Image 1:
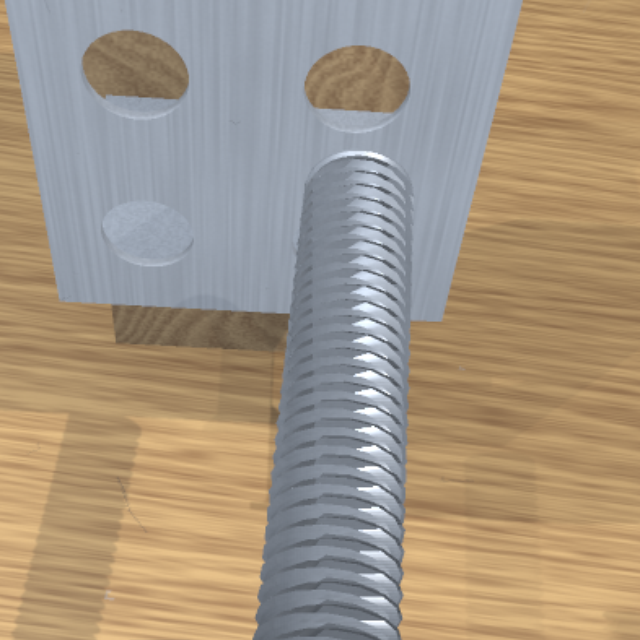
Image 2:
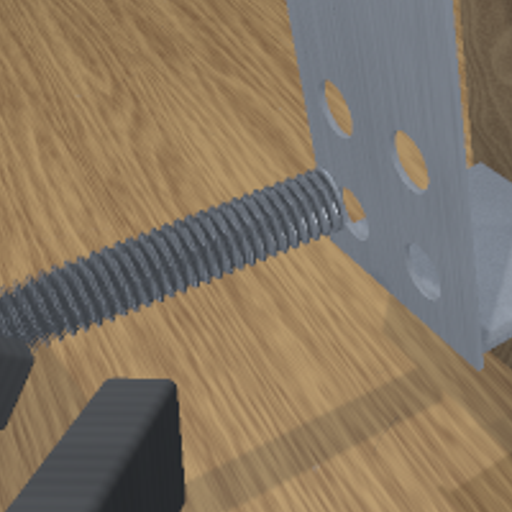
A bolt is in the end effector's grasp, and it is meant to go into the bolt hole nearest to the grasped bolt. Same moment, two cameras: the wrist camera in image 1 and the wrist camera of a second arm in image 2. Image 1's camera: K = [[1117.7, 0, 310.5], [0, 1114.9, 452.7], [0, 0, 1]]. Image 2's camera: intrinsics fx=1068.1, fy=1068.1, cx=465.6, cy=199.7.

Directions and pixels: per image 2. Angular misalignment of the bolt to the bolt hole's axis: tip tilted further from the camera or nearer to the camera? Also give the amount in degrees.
nearer, 1.7°

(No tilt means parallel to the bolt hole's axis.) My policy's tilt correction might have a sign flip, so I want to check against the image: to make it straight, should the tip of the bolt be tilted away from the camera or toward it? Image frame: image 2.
The tip should be tilted away from the camera.

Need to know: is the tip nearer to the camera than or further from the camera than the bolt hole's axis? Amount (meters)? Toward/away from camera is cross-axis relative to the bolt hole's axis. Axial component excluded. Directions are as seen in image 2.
nearer, 0.0001 m

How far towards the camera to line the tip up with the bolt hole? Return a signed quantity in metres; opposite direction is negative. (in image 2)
-0.0001
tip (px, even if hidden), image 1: x=358, y=189
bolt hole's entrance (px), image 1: x=357, y=90
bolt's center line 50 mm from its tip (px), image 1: x=343, y=410
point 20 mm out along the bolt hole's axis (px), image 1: x=358, y=162
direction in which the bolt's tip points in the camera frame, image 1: [0.07, -0.81, 0.58]
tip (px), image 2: x=331, y=197
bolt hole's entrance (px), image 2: x=408, y=162
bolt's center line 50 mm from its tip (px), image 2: x=165, y=262
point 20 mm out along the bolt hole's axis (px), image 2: x=351, y=188
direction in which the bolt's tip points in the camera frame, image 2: [0.83, -0.34, 0.43]
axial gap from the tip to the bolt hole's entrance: 0.0269 m
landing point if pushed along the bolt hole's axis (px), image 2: x=408, y=162
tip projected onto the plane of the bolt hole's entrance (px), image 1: x=357, y=91
